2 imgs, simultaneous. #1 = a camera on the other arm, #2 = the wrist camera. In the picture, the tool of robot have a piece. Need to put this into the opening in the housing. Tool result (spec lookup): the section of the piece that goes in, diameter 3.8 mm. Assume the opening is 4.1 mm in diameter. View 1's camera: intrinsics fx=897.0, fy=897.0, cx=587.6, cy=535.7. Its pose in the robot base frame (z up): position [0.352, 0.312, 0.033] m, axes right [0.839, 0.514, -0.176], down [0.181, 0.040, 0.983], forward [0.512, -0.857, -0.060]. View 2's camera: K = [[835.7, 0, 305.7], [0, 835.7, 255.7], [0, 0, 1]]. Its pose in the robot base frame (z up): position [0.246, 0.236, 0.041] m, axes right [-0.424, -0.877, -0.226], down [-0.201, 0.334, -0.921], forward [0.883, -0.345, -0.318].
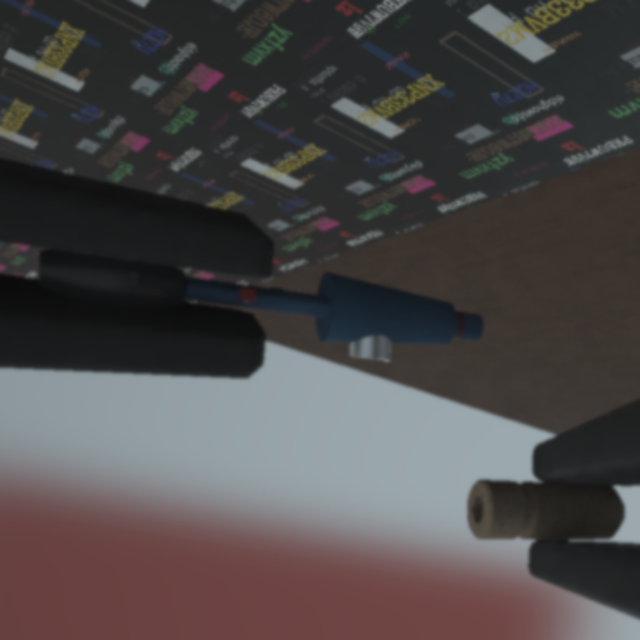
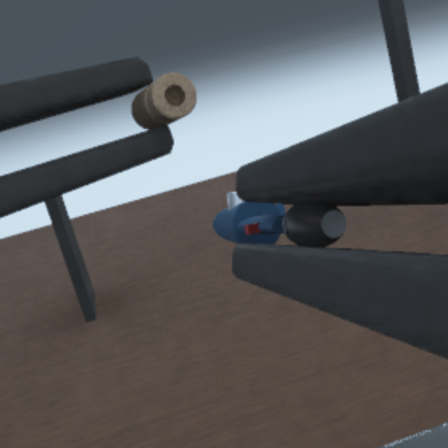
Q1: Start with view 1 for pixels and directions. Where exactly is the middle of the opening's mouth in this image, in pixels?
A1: (477,509)
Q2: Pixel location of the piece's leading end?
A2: (478,327)
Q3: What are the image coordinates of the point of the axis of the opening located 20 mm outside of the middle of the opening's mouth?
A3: (339,506)
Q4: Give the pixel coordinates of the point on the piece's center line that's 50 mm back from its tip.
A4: (80,273)
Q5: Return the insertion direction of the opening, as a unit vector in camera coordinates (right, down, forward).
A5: [0.86, 0.01, 0.51]
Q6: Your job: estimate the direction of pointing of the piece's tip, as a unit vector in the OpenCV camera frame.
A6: [0.86, 0.01, 0.51]
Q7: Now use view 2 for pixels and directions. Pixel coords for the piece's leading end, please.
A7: (221,224)
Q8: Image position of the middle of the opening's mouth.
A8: (175,95)
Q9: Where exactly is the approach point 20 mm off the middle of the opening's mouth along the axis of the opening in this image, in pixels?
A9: (202,78)
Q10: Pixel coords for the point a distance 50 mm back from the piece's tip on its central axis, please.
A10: (322,224)
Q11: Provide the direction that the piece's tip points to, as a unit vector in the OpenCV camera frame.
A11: [-0.38, -0.04, 0.93]
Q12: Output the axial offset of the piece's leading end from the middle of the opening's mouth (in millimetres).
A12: 0 mm
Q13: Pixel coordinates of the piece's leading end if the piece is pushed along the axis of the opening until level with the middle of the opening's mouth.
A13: (221,224)
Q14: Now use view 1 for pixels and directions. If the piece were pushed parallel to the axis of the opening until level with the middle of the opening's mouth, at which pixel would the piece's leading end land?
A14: (479,327)
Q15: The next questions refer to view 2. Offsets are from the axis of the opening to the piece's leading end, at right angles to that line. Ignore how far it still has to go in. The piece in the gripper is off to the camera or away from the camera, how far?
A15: Away from the camera, 2 mm.
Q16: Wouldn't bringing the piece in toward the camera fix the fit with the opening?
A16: Yes
